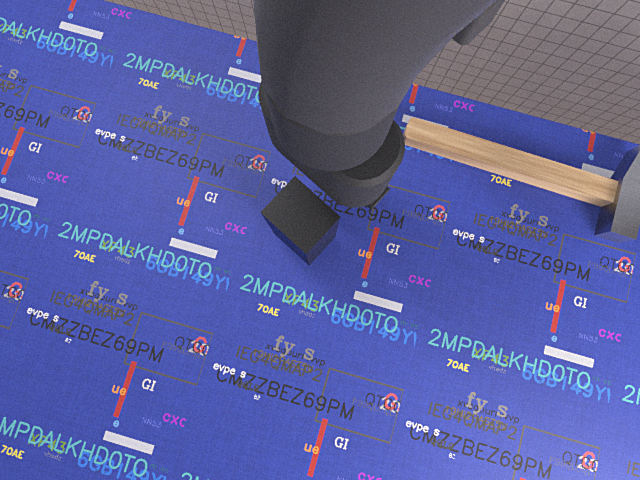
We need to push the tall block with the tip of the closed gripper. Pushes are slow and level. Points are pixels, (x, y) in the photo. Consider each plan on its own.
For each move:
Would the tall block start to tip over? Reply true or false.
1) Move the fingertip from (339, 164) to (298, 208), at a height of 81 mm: true
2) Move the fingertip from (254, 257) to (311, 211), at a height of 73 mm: true
